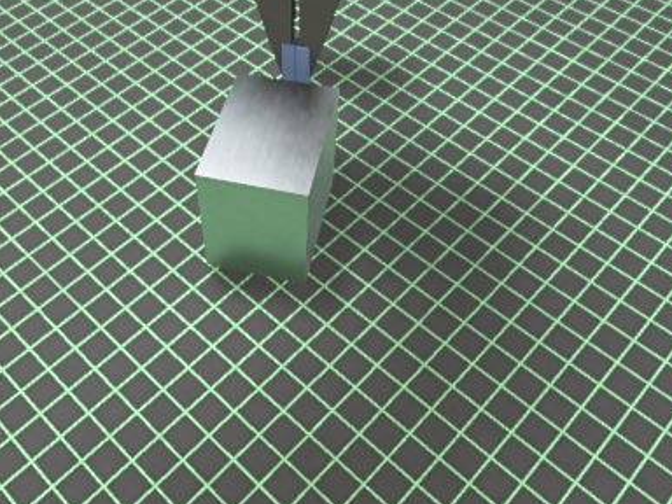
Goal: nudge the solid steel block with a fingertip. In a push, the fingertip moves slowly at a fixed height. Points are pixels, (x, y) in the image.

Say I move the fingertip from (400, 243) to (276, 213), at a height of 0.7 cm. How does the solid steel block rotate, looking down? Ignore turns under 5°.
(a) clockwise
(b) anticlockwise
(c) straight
c
